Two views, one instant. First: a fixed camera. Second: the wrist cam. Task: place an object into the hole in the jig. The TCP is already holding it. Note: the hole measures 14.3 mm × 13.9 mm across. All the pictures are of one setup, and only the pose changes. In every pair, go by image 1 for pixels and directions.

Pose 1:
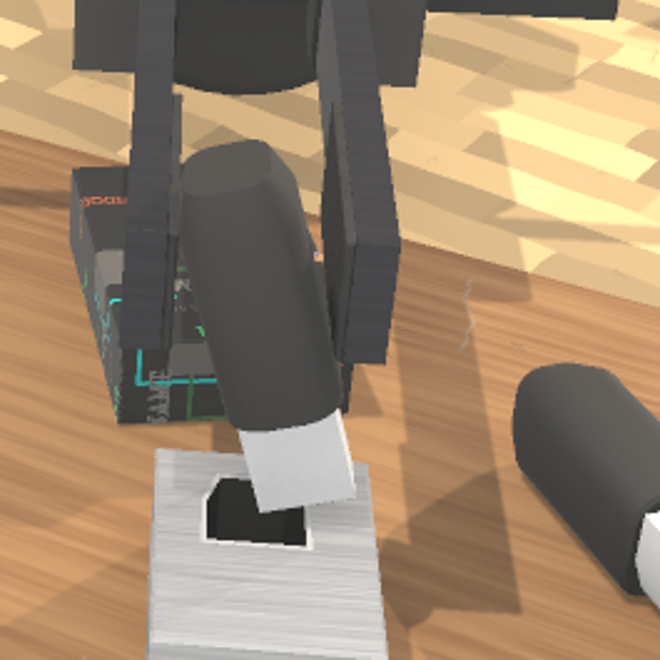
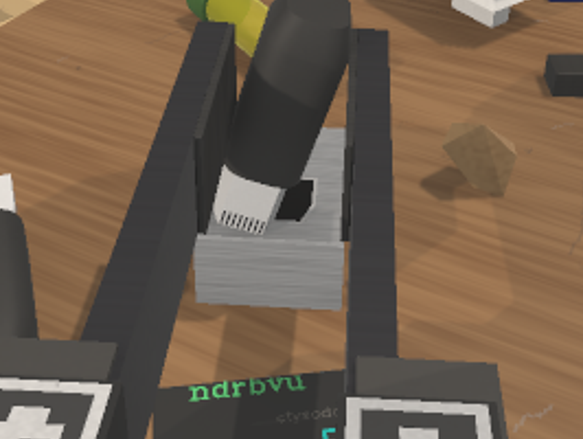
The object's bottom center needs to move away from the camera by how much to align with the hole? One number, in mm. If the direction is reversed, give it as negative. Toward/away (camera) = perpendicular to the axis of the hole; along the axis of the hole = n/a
-6.6

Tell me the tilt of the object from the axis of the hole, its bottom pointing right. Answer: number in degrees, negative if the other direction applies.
17

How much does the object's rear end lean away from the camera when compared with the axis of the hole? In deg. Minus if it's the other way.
0

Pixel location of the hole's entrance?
[255, 510]

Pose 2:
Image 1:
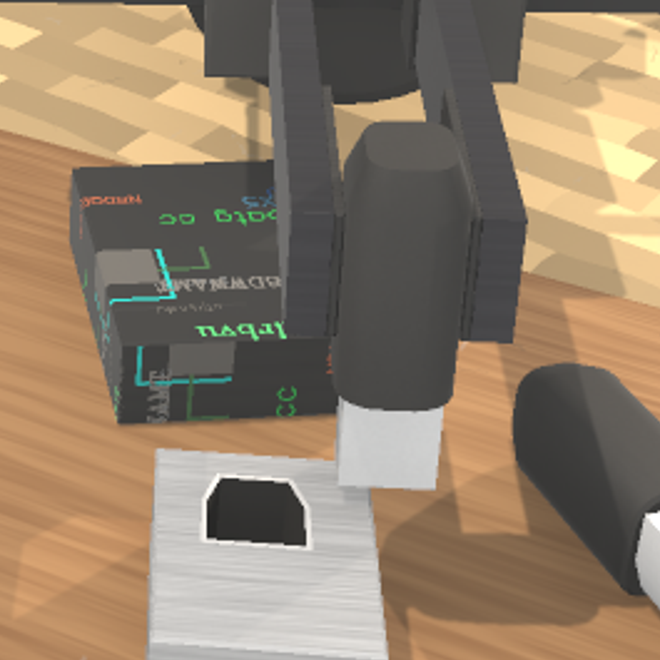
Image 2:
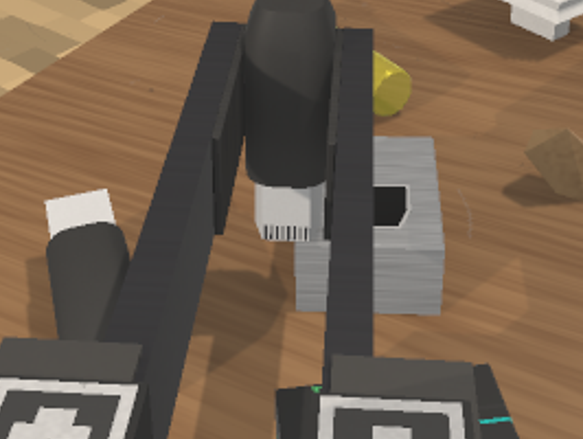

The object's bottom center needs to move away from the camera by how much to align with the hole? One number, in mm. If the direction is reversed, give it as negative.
-11.9

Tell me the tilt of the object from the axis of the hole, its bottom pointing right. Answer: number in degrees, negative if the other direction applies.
2

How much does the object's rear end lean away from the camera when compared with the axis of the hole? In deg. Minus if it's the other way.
1

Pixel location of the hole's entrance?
[255, 510]

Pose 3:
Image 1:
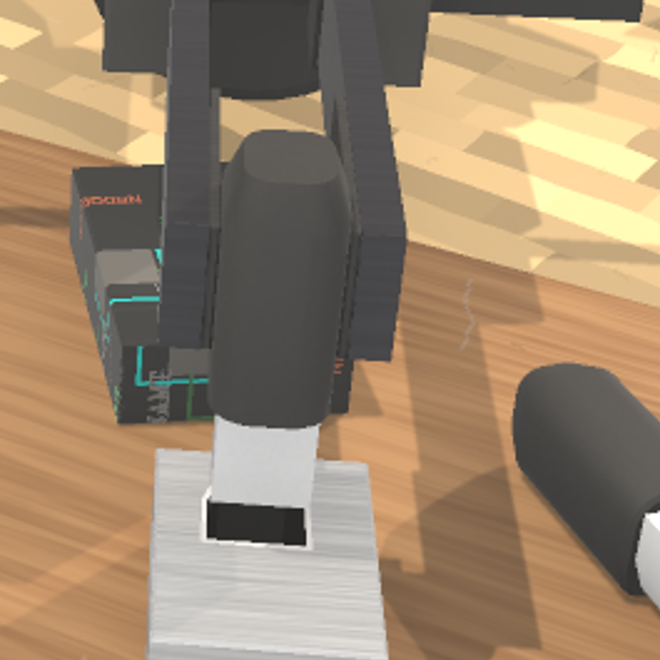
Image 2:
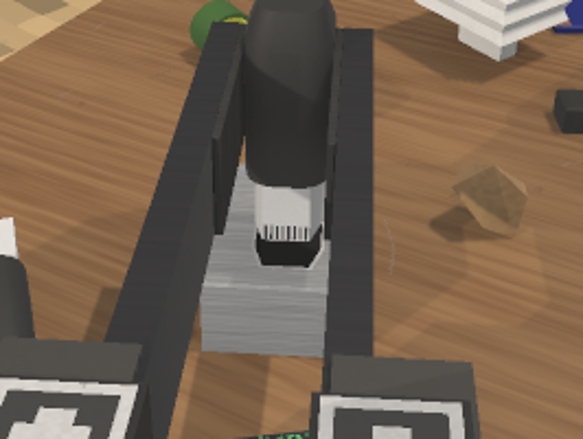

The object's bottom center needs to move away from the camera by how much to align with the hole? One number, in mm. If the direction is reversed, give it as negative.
0.0

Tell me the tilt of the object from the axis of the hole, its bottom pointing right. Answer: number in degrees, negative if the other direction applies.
0

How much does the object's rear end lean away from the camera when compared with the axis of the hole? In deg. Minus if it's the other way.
0

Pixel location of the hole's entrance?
[255, 510]

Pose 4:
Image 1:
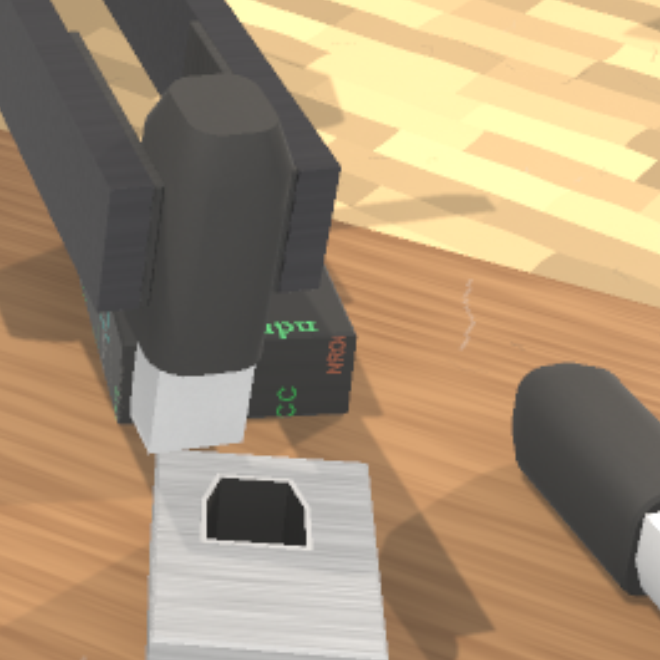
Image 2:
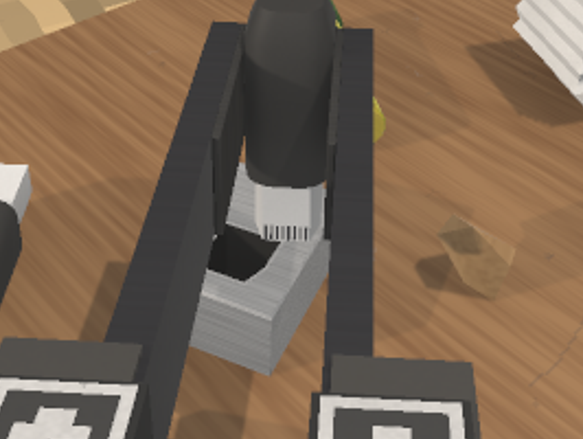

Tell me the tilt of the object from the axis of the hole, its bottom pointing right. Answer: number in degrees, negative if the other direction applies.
-3

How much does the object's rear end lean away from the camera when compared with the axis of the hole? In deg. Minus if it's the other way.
-4

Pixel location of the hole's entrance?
[255, 510]

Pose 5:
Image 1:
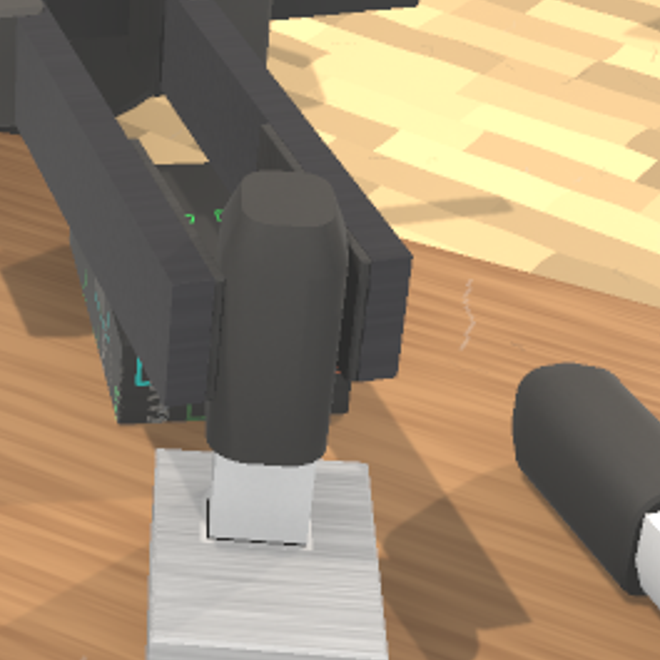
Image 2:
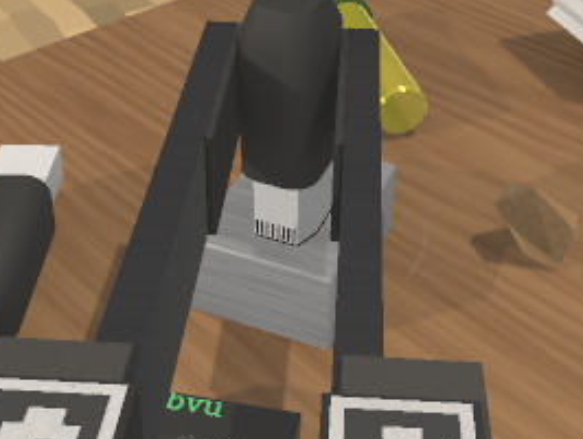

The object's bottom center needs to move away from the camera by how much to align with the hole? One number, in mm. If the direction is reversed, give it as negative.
0.0

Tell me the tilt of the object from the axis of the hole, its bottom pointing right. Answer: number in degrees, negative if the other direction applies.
0

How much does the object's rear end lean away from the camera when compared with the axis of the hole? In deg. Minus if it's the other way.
0

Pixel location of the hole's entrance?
[255, 510]

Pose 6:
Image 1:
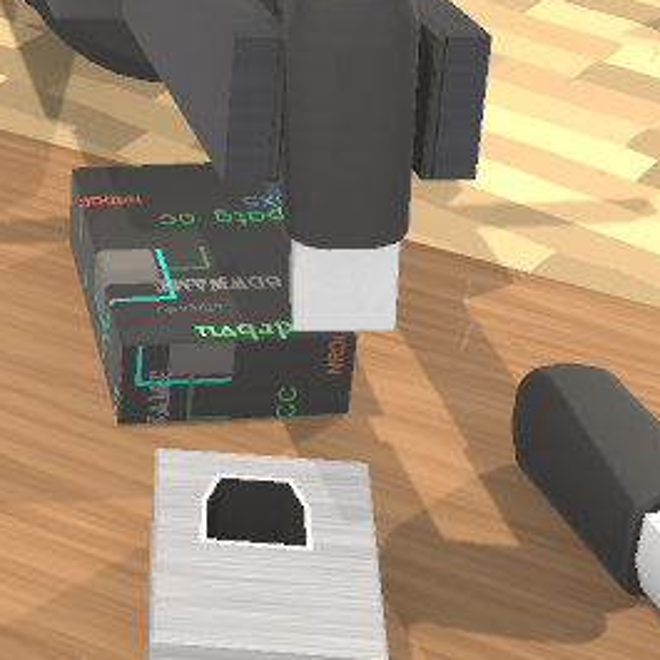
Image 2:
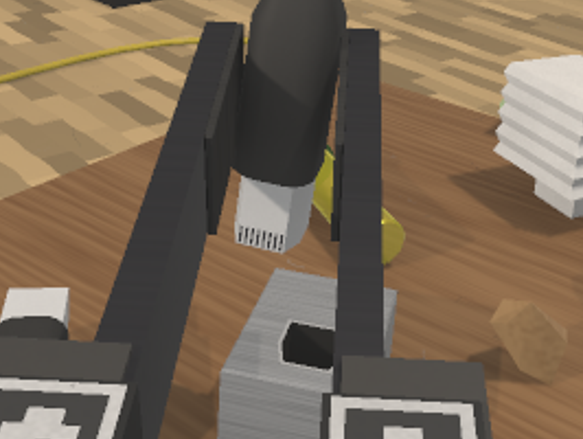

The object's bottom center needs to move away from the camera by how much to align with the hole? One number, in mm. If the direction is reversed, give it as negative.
-9.6

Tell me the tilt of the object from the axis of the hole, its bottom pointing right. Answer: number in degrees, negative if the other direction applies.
4

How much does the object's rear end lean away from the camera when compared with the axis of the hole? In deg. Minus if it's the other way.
-3

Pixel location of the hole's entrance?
[255, 510]
